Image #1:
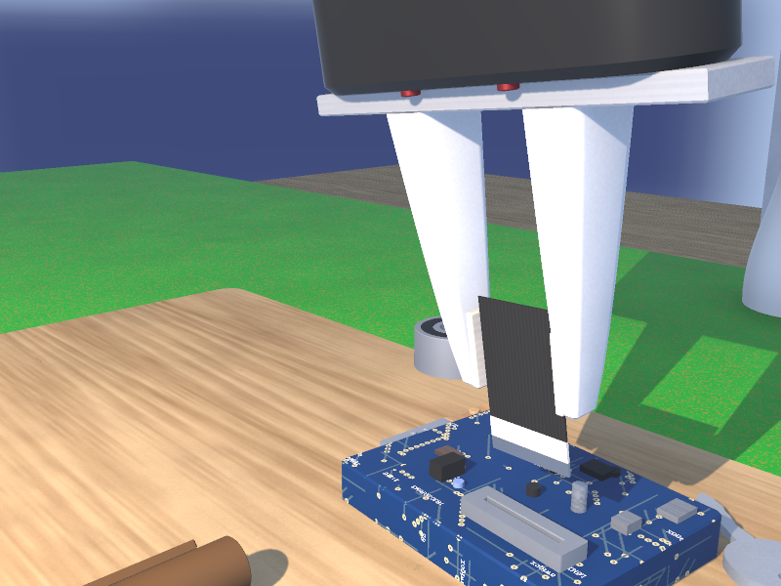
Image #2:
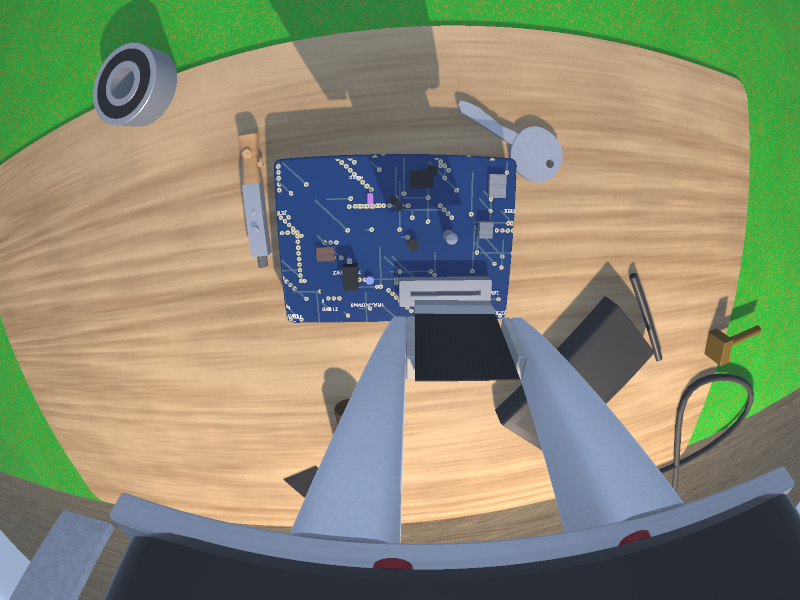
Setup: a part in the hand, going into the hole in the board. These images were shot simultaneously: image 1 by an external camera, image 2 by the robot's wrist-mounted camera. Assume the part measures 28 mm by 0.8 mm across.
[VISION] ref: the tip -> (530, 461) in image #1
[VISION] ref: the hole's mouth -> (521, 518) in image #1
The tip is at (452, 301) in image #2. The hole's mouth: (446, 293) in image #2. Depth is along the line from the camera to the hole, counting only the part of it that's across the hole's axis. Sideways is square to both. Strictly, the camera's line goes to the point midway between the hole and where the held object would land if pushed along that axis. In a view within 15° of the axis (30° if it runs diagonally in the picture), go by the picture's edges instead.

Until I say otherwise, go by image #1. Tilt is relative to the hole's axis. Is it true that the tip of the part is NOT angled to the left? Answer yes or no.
yes

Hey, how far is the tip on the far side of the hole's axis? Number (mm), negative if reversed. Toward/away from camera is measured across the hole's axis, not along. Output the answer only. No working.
2.3

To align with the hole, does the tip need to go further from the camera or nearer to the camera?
Nearer

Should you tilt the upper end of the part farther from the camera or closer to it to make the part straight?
farther
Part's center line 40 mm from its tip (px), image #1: (517, 323)
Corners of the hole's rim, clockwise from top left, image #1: (482, 498), (487, 496), (563, 539), (559, 542)
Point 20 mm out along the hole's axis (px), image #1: (524, 452)
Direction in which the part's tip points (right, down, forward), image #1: [0.12, 0.95, 0.27]
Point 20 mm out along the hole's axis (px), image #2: (454, 312)
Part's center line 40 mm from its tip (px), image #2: (466, 367)
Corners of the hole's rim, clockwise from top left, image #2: (410, 291), (480, 290), (480, 294), (410, 295)
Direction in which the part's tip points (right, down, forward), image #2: [0.03, -0.46, 0.89]
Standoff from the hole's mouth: 16.3 mm
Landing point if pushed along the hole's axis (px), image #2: (445, 286)
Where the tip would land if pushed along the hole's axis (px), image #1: (527, 514)

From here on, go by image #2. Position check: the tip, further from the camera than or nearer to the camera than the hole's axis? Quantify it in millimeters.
Nearer, 2.7 mm

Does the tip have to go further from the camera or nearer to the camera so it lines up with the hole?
Further
